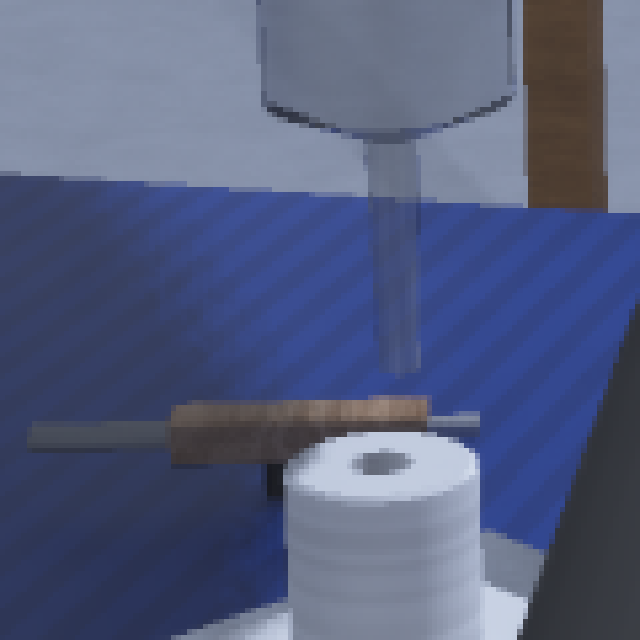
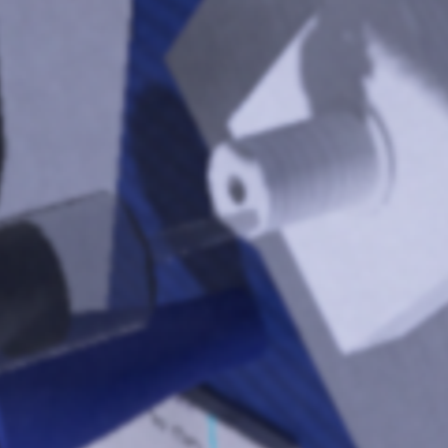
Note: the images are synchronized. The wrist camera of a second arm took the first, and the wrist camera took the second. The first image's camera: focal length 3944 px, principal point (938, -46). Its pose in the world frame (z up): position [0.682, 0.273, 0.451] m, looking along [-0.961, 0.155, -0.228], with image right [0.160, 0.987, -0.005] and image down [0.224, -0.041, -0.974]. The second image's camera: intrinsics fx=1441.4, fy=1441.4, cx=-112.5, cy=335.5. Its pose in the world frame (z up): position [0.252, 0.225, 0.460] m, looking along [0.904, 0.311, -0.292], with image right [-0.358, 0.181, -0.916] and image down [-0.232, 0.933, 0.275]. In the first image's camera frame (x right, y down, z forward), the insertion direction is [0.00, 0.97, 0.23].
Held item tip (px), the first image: (399, 368)
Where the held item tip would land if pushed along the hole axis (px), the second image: (277, 211)
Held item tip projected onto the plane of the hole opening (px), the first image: (401, 417)
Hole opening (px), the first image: (380, 463)
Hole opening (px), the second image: (236, 189)
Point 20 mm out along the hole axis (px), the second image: (108, 226)
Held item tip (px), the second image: (253, 219)
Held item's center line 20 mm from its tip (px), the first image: (389, 101)
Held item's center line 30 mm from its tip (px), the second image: (50, 279)

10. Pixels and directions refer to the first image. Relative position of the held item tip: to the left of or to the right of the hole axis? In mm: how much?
Right, 1.6 mm

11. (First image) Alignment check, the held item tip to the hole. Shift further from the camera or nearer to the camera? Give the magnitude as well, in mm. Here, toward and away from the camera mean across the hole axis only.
Nearer, 9.2 mm

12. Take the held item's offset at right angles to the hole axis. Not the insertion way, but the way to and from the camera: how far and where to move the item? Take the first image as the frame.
9.2 mm closer to the camera
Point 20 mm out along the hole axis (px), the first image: (370, 189)

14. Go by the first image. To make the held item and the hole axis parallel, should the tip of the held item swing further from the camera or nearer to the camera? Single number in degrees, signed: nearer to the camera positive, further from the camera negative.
0

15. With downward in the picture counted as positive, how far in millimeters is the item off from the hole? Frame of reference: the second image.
+4.4 mm
